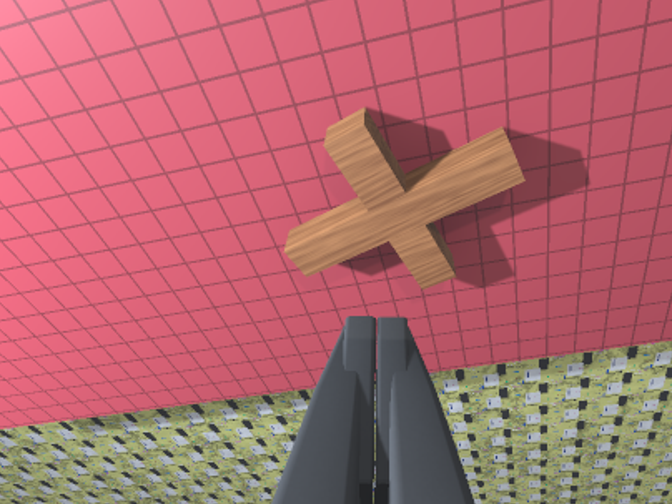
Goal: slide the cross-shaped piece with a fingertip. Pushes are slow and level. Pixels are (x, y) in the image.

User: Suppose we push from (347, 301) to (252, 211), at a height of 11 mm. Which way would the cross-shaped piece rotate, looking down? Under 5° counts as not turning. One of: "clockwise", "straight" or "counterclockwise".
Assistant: clockwise
